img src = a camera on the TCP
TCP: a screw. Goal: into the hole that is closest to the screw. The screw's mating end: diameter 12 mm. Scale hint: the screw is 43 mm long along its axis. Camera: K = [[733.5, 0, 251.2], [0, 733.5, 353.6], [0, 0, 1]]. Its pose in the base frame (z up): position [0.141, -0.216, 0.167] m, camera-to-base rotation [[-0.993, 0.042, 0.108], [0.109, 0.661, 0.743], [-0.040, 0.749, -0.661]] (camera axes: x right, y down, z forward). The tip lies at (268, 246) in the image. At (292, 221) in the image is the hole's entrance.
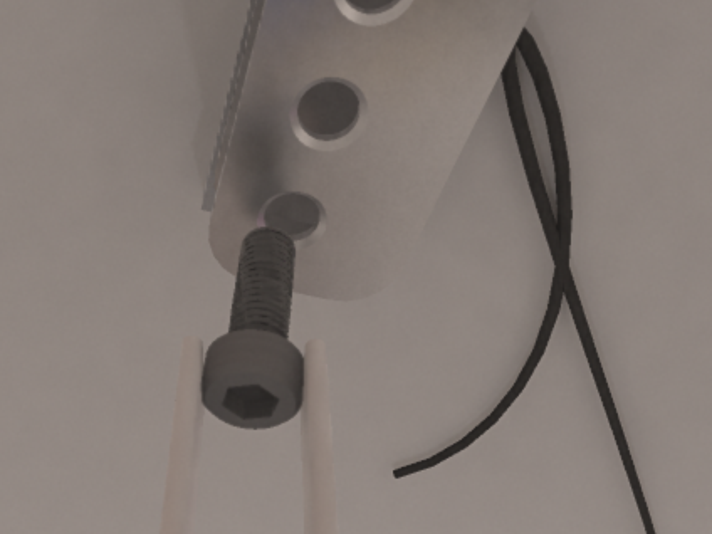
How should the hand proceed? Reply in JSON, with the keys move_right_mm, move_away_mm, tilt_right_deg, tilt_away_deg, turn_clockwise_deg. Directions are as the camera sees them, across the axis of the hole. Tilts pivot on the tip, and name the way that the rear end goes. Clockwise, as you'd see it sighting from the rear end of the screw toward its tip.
{"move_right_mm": 5.3, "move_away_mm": -0.2, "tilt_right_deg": 4, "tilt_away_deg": -4, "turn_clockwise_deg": 0}
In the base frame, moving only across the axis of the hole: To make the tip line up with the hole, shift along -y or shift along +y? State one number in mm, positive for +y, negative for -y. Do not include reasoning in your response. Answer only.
0.1
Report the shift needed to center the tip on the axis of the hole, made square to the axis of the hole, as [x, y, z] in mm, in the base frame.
[-5.3, 0.1, -0.1]
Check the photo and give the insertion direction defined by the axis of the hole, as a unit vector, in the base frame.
[0.03, 0.08, -1.00]
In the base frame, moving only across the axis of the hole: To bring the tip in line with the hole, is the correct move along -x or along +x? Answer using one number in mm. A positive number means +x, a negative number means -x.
-5.3
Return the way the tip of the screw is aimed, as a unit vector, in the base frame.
[-0.05, 0.02, -1.00]
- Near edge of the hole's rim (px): (292, 197)
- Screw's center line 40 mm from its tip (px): (251, 388)
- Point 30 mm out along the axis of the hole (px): (295, 307)
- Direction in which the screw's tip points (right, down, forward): [0.09, -0.74, 0.67]
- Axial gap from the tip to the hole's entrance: 9.1 mm
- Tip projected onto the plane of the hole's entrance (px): (268, 223)
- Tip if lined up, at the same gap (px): (292, 245)
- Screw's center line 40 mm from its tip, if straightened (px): (268, 378)
